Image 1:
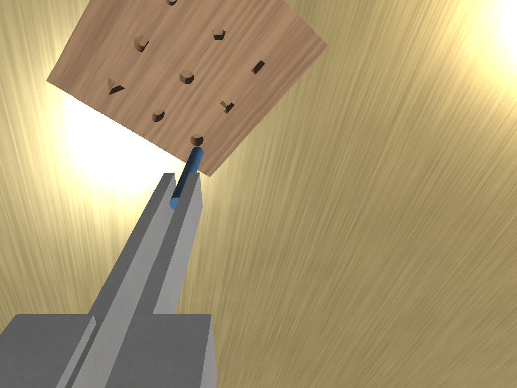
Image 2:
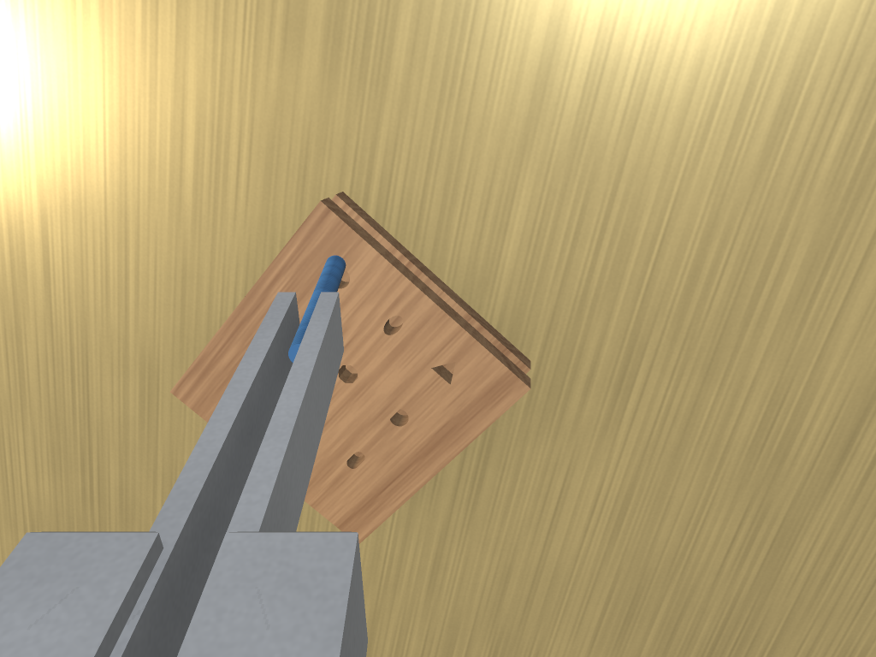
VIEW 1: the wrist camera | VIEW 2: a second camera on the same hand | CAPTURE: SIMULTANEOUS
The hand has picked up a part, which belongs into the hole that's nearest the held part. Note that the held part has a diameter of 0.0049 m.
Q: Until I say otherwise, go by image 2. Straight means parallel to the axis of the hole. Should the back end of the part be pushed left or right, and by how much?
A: Left, 8°
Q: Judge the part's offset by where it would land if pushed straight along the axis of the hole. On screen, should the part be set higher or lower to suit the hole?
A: lower
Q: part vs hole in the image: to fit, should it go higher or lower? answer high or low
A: low
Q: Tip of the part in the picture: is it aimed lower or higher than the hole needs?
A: higher
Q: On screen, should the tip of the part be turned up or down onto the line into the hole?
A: down
